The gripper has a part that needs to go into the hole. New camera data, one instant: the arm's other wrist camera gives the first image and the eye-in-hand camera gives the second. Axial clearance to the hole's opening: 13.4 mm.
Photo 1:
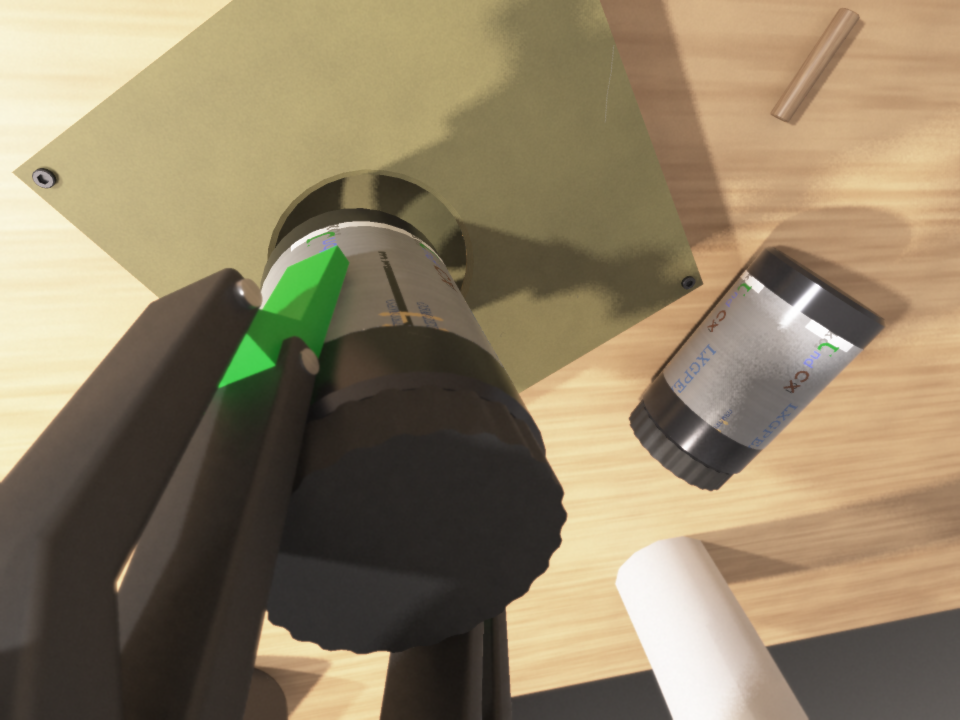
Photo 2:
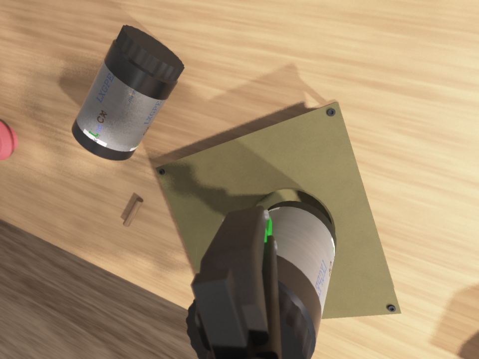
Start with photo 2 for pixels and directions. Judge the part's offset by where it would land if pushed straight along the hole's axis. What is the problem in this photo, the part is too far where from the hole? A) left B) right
B

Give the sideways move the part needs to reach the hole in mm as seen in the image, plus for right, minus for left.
-6.4 mm

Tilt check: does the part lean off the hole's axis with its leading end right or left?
right

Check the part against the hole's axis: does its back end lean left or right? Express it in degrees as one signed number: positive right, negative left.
-3

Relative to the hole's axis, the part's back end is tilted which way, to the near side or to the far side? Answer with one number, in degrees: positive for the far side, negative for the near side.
3

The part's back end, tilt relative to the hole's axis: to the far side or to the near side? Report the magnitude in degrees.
far side, 3°
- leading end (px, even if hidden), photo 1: (357, 296)
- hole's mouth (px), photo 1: (374, 271)
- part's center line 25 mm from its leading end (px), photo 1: (366, 333)
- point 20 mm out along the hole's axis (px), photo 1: (379, 300)
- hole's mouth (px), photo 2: (289, 228)
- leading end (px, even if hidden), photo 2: (295, 236)
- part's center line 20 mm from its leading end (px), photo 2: (288, 249)
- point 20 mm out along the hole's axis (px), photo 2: (284, 239)
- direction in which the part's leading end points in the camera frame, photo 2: [0.40, -0.27, 0.87]
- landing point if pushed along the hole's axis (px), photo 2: (298, 229)
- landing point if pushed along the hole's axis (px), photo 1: (355, 276)

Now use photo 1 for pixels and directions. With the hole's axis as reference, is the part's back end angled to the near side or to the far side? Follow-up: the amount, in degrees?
near side, 3°

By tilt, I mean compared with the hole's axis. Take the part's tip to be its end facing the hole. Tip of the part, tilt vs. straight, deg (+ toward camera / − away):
-3°
